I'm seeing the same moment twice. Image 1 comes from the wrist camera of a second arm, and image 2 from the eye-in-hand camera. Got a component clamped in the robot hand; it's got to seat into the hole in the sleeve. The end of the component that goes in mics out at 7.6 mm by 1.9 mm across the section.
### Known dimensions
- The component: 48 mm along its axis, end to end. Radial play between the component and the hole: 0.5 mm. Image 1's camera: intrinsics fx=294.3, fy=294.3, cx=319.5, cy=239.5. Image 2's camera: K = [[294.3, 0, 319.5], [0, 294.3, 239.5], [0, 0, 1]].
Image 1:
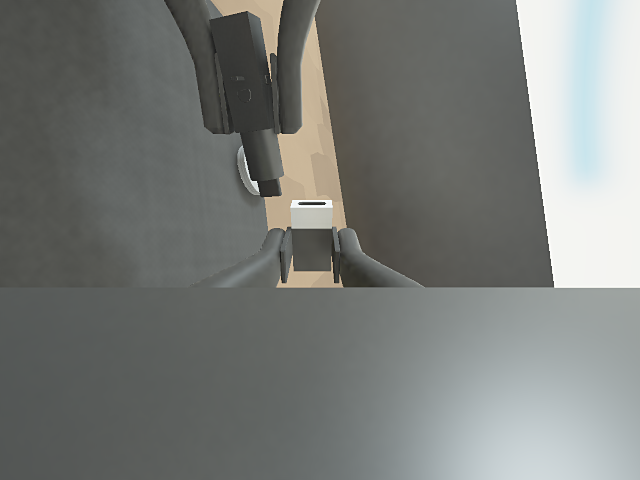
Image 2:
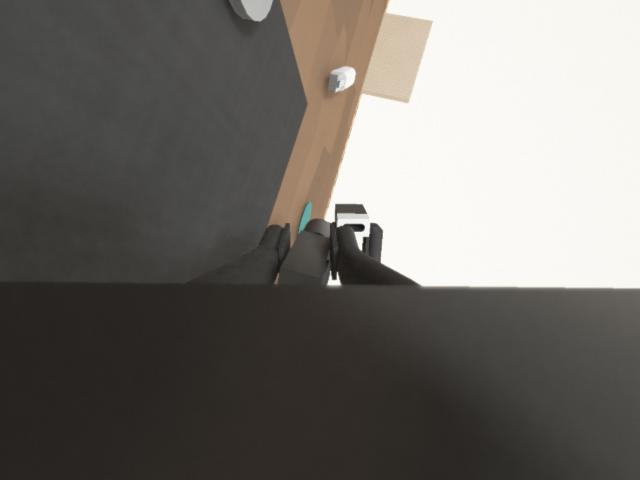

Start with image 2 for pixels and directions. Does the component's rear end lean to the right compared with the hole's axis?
no
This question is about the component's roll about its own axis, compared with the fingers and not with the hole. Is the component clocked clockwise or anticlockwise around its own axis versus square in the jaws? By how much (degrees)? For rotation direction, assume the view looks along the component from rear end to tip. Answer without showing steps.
13° clockwise
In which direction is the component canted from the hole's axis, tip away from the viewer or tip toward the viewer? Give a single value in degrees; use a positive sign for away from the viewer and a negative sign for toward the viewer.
2
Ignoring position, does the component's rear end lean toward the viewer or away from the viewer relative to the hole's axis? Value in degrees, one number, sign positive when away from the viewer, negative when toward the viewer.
-2
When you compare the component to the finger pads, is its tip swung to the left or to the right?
right
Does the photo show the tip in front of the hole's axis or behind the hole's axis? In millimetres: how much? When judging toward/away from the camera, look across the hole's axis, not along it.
4 mm in front
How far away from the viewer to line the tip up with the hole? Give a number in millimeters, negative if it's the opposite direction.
4
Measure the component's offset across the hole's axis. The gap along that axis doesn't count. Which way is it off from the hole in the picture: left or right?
Left
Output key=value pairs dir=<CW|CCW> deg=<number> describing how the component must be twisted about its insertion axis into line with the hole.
dir=CCW deg=12
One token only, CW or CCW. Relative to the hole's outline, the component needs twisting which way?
CCW
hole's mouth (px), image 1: [311, 203]
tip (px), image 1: [271, 195]
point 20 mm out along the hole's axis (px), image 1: [310, 139]
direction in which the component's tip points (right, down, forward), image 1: [0.13, 0.90, 0.42]
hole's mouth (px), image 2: [353, 227]
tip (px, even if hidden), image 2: [321, 225]
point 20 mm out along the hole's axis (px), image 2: [359, 247]
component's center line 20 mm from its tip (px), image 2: [313, 244]
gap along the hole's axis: 2 mm
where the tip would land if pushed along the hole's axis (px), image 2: [321, 223]
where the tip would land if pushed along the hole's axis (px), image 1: [271, 201]
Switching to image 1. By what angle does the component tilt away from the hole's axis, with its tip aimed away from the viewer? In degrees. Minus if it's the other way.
-1
